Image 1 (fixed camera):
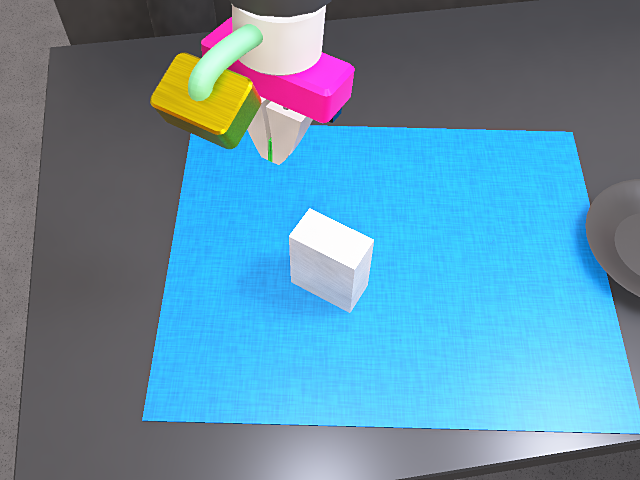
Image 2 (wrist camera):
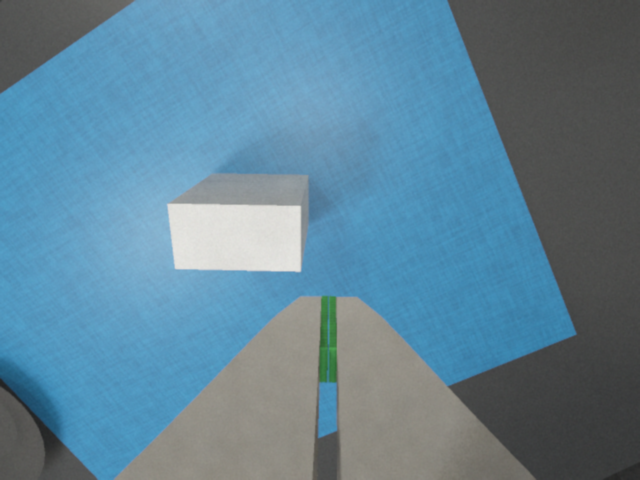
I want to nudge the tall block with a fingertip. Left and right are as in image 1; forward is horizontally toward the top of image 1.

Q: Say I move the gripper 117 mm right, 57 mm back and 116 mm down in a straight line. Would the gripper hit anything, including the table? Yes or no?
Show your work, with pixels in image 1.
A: Path of the gripper's tip: [274, 157] to [413, 297]
Height above the table: 169 mm to 53 mm
Nothing is in the way.
Answer: No
